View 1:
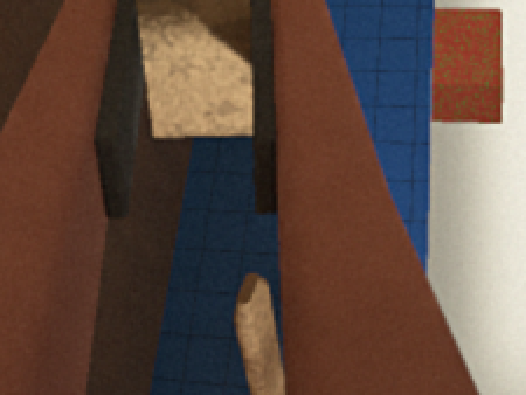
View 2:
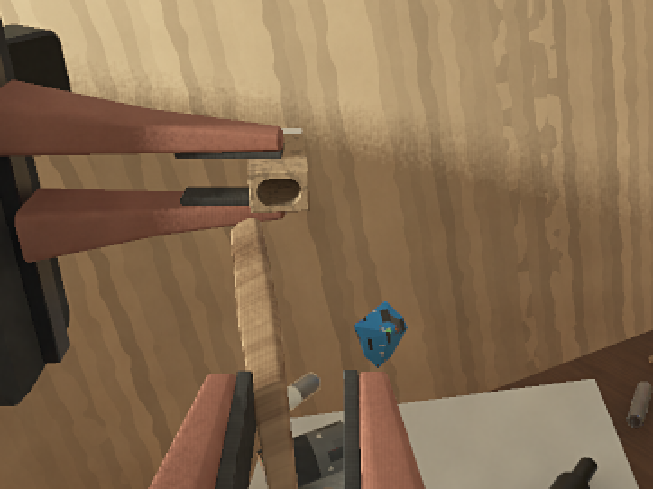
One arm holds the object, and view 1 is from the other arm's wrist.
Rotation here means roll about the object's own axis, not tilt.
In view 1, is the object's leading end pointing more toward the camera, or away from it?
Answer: toward

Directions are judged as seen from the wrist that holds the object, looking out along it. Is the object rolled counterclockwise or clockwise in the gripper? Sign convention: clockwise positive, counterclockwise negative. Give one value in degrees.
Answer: -22
